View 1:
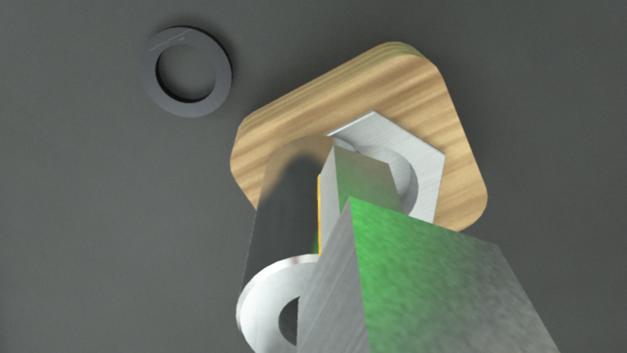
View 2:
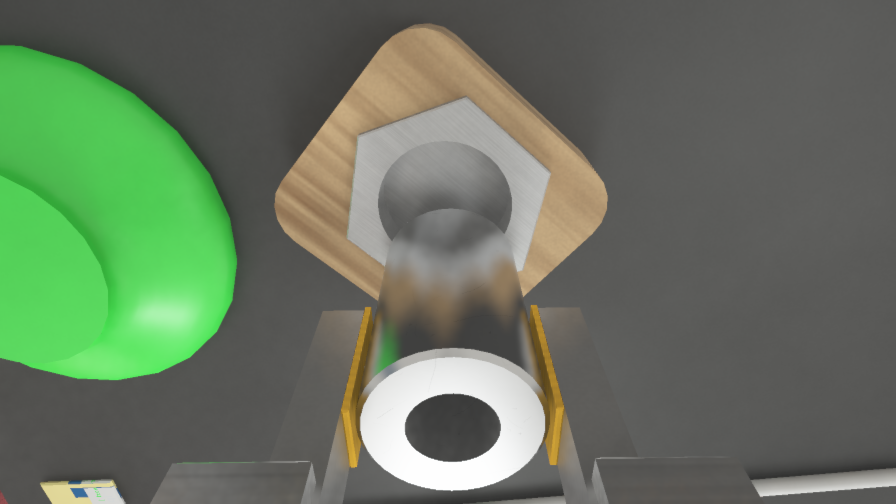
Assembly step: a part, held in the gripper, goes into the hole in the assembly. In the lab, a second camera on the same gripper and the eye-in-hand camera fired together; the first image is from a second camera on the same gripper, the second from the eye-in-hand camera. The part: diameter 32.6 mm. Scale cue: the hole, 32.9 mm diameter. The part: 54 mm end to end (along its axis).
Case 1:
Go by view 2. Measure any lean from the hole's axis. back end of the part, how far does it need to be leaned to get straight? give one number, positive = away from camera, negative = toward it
-2°
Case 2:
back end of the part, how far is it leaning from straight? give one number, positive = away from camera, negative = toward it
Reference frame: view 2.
+2°
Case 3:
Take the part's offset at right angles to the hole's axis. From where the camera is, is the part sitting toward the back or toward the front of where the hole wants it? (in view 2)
back
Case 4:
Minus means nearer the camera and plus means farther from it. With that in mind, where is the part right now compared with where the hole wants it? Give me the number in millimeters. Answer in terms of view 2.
+15.5 mm
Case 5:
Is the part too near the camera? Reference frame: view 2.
No
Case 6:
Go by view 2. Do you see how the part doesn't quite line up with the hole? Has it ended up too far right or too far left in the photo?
It's ended up too far right.
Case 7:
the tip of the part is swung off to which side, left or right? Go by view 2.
left
